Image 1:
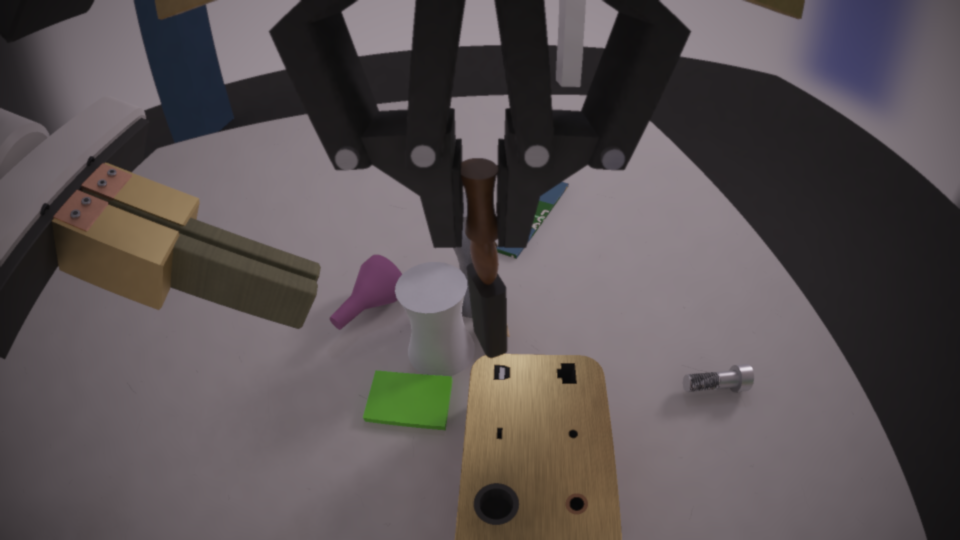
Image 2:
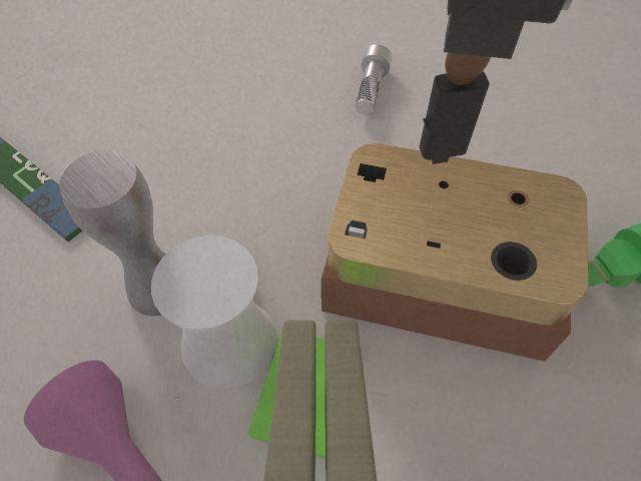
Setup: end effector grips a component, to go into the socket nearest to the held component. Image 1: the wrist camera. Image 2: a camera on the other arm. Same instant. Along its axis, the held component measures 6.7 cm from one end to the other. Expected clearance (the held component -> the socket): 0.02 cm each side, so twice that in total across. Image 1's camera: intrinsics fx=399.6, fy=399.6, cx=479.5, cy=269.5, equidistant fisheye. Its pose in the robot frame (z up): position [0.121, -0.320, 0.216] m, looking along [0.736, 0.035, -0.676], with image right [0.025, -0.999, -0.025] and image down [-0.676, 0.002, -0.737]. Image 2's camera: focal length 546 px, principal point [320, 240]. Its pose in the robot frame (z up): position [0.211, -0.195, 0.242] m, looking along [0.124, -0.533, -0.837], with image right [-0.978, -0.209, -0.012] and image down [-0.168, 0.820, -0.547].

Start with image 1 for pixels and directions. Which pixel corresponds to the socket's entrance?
[499, 433]

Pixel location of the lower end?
[491, 350]

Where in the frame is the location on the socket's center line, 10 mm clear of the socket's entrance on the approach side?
[500, 423]

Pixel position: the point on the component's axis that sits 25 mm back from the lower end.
[487, 299]

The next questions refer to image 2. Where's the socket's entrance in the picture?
[433, 244]

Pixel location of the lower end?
[439, 160]

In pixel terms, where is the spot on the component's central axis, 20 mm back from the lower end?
[451, 117]

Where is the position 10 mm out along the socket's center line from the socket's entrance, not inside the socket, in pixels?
[437, 230]

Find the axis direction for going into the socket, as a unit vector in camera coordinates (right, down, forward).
[0.01, 0.55, 0.84]

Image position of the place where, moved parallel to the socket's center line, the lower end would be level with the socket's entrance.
[416, 249]

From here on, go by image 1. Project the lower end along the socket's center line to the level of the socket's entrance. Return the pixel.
[491, 420]

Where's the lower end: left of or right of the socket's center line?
left

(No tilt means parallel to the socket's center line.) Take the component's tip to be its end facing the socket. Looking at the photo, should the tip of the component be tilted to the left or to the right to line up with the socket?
To the left.

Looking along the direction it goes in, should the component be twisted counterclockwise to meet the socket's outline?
No.

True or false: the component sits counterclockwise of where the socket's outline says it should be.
True.

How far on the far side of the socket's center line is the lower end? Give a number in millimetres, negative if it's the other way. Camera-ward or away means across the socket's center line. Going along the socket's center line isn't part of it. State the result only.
+6.4

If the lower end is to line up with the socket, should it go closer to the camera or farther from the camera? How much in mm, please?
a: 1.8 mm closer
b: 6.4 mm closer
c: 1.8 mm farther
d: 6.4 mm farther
b

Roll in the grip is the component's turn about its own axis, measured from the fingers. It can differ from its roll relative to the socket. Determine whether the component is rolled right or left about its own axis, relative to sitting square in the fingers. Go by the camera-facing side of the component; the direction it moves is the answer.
right
